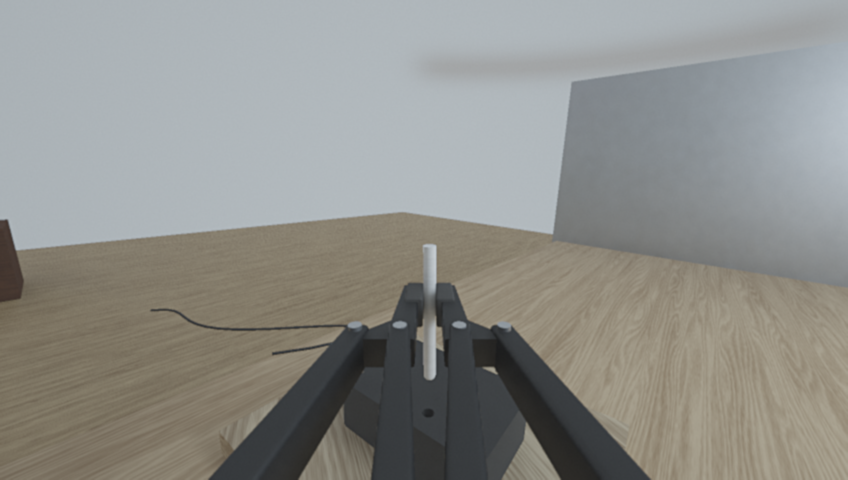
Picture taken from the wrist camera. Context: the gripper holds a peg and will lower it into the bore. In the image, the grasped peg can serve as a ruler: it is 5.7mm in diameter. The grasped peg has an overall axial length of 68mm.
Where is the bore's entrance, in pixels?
[428, 412]

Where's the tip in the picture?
[429, 378]

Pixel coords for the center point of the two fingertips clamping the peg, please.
[429, 295]

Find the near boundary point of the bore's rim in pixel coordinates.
[428, 417]

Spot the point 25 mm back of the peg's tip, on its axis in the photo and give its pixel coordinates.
[429, 332]

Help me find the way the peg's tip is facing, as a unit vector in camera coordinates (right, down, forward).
[0.00, 0.98, 0.22]

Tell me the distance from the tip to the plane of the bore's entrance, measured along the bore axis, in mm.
19.9

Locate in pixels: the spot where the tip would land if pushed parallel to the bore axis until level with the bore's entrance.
[428, 413]

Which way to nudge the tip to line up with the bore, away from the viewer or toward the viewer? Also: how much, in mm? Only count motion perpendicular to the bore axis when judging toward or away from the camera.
0.1 mm away

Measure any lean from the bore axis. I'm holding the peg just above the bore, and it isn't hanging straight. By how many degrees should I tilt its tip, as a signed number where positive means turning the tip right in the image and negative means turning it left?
-2°
